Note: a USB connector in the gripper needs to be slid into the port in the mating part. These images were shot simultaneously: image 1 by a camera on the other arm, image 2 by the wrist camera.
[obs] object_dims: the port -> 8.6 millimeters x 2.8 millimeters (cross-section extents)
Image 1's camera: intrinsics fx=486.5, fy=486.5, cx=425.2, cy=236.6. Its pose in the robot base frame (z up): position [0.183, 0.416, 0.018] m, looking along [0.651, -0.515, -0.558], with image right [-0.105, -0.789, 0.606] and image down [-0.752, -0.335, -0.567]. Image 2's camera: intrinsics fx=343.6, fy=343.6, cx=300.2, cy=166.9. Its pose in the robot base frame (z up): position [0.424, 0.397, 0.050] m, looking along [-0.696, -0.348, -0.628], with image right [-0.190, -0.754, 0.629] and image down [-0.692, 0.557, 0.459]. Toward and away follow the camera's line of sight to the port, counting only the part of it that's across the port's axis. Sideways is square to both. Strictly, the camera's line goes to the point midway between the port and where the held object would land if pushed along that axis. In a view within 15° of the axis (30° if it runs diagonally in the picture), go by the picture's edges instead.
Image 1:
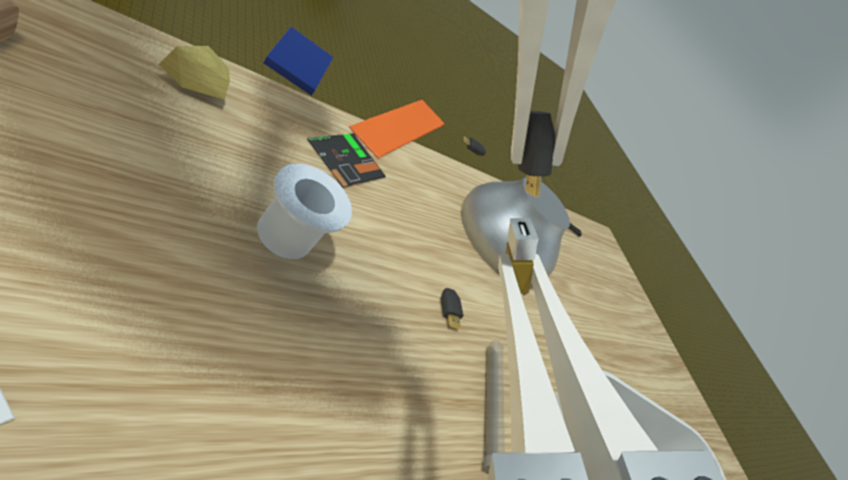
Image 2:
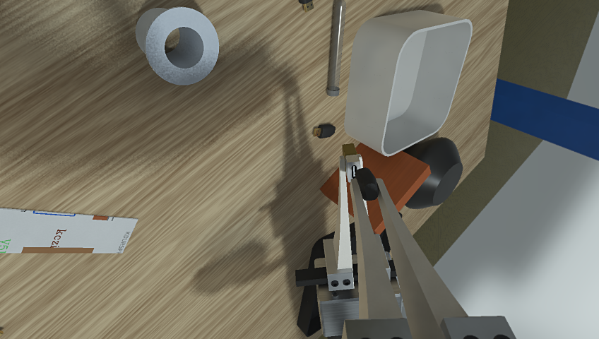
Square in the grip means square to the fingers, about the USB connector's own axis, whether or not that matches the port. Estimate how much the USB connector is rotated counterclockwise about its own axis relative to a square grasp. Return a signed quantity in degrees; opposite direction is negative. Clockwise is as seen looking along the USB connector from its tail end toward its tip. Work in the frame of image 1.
+14

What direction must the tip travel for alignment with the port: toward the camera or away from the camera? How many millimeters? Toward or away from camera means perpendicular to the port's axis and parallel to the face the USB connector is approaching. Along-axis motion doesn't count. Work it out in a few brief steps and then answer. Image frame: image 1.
Image 1: tip at [532, 194], port at [523, 228]
Image 2: tip at [361, 175], port at [354, 172]
Let g be the gap along the axis, d the offset away from image 1's camera, and s the offset to the right in image 1
s ≈ 1.1 mm
In image 1 it looks 11.2 mm out along the axis: 0.85 g + 0.53 d = 11.2
In image 2 it looks 3.0 mm out along the axis: 0.53 g - 0.75 d + 0.4 s = 3.0
Solving: g = 10.6 mm, d = 4.1 mm
Final answer: Toward, 4.1 mm

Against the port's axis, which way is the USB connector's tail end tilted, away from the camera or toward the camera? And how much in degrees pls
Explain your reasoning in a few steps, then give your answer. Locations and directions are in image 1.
If it were straight, the USB connector would be seen about 62° from end-on
It's seen about 76° from end-on
Its tail end leans 76 - 62 = 14° away from the camera, so its tip points toward the camera
Final answer: Away, 14°

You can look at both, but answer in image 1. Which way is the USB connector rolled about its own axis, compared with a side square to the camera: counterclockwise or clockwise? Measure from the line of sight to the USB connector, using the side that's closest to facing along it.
Counterclockwise

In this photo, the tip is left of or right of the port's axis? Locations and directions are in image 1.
Right

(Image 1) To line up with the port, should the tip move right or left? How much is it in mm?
Left, 1.1 mm

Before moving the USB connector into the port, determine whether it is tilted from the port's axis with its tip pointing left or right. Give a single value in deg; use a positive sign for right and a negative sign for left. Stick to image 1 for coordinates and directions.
+4

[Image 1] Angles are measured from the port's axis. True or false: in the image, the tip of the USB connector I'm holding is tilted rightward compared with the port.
True
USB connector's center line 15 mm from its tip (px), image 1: [536, 146]
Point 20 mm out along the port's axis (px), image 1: [531, 172]
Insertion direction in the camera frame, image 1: [-0.01, 0.83, 0.56]
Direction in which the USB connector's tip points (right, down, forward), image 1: [-0.01, 0.94, 0.33]
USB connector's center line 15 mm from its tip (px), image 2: [366, 184]
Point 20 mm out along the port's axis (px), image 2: [360, 192]
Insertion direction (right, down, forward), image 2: [-0.03, -0.50, 0.87]
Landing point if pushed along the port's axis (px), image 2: [358, 165]
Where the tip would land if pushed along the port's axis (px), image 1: [528, 222]
